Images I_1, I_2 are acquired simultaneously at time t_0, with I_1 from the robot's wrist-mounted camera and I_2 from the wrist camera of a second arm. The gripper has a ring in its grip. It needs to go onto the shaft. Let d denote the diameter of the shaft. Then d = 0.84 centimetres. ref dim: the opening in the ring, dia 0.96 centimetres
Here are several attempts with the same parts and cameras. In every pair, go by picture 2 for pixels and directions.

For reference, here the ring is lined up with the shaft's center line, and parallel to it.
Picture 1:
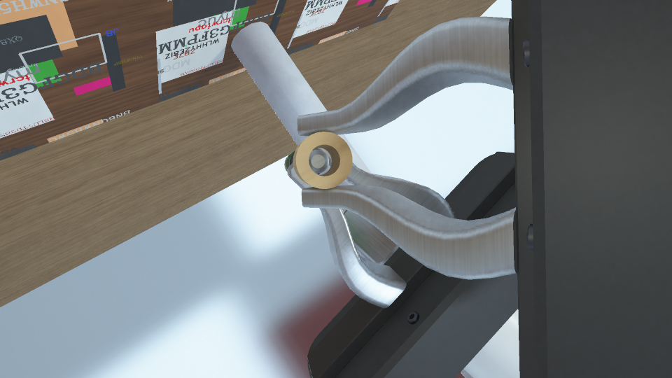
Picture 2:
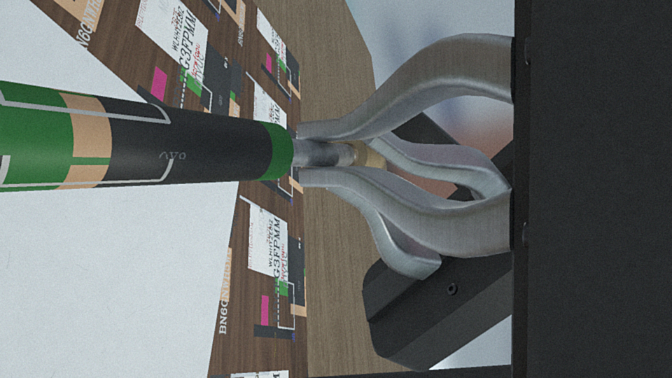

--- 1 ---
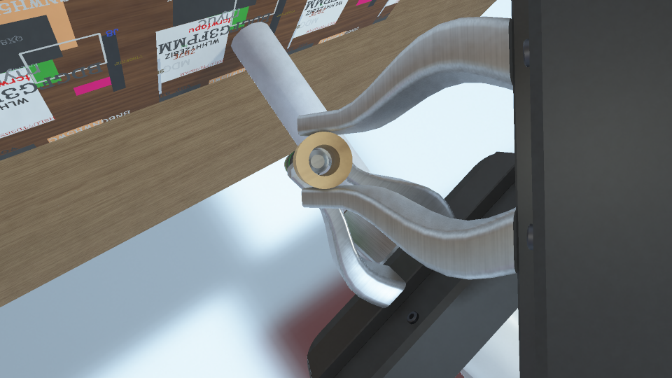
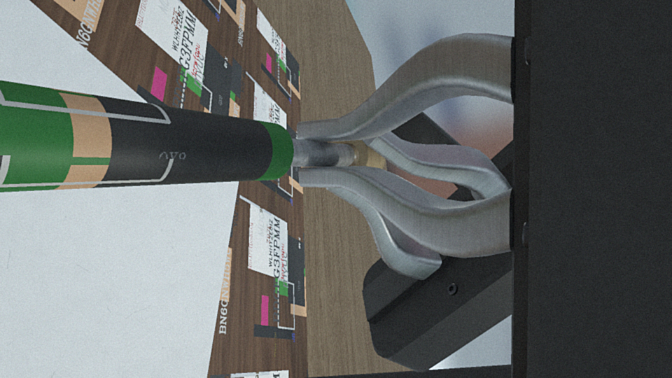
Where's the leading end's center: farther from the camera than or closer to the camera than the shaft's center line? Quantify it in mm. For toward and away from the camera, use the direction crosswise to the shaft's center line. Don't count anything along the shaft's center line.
0.1 mm closer
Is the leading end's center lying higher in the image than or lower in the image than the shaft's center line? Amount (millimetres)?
0.1 mm lower
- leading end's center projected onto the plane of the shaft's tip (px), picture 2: (347, 155)

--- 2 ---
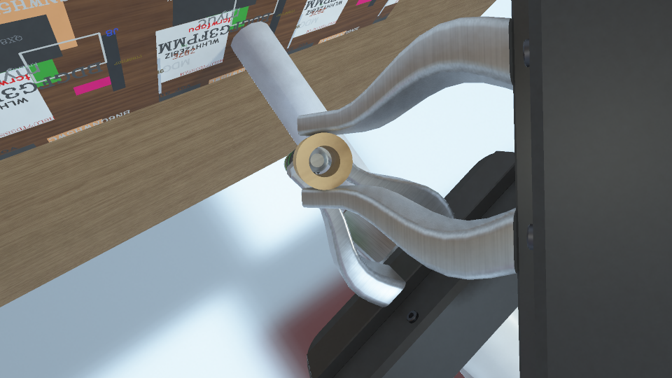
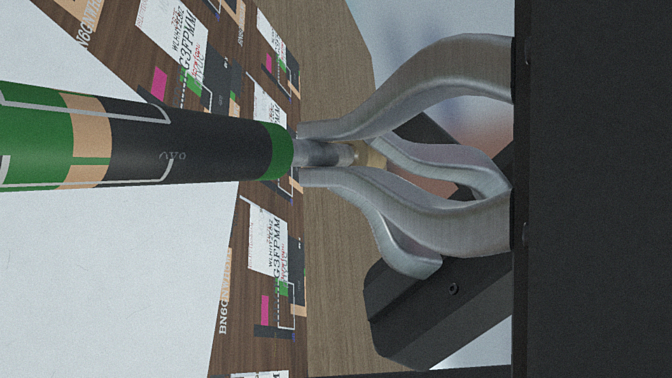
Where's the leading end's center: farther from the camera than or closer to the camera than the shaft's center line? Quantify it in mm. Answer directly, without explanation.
0.2 mm closer
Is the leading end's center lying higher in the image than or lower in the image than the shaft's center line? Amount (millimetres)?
0.1 mm lower
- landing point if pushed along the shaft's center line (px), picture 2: (347, 155)

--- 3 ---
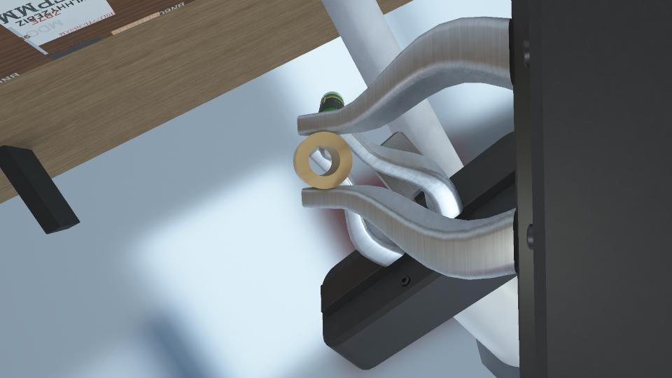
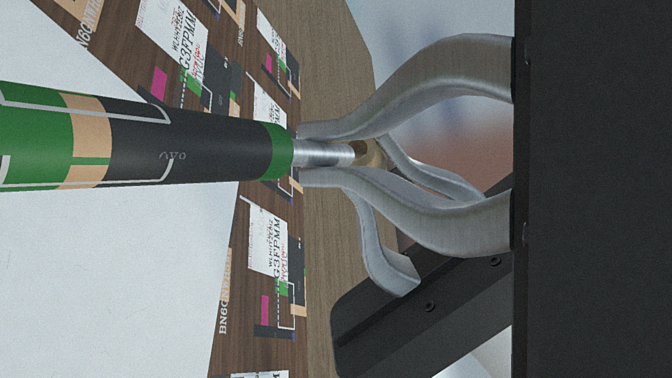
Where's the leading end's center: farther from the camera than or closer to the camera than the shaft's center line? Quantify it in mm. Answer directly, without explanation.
3.4 mm farther
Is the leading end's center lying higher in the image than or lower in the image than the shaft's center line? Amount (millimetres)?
2.6 mm higher
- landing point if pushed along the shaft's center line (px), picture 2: (339, 148)

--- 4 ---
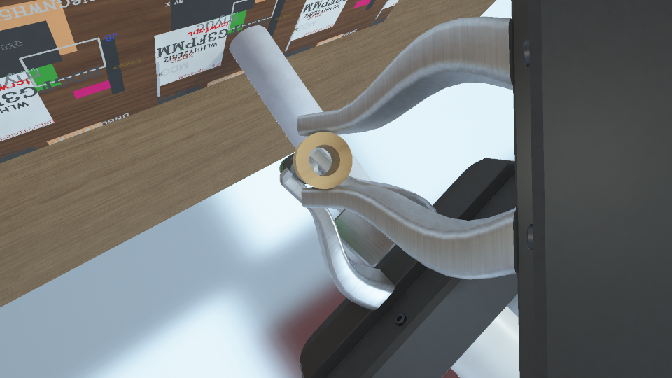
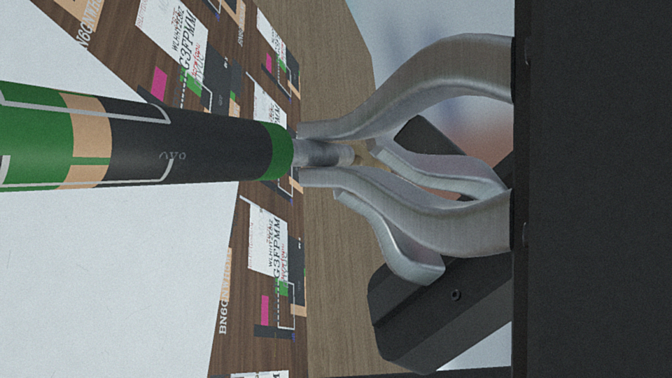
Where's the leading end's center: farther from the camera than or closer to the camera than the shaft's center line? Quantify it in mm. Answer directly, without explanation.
0.5 mm closer
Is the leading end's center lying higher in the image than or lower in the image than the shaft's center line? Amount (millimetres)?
4.2 mm lower
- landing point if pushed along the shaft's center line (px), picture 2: (347, 166)
